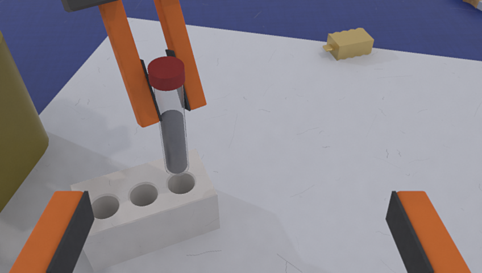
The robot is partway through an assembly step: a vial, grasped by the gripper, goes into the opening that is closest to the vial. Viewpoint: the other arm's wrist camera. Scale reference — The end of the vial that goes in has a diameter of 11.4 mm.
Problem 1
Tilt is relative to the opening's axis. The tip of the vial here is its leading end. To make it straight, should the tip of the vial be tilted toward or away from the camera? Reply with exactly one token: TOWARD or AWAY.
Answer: TOWARD
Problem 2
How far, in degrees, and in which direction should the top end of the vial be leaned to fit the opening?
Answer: 2° to the left
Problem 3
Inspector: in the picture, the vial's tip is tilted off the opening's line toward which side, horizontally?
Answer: Left
